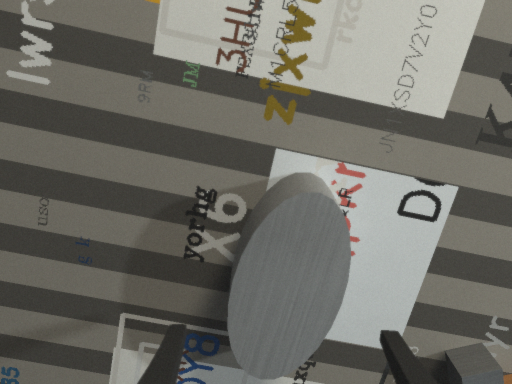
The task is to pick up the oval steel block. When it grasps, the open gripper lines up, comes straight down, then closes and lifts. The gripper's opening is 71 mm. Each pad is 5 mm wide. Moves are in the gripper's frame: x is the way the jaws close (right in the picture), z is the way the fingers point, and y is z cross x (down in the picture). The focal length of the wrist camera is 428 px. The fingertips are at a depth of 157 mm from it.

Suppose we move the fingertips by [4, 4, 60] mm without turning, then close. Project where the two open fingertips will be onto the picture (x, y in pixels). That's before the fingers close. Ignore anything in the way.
[212, 262] and [353, 266]

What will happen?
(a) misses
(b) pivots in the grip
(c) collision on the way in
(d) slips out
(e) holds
e

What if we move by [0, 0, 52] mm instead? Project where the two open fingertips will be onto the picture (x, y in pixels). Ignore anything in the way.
[202, 262] and [349, 266]

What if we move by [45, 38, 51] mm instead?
[291, 332] and [430, 336]

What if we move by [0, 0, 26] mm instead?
[195, 291] and [363, 296]

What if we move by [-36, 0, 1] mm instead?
[89, 324] and [282, 330]

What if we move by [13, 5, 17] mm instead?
[224, 314] and [397, 320]

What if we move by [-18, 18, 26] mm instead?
[155, 327] and [317, 331]

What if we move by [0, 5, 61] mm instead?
[204, 263] and [345, 268]

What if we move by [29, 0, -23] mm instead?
[268, 375] and [491, 382]
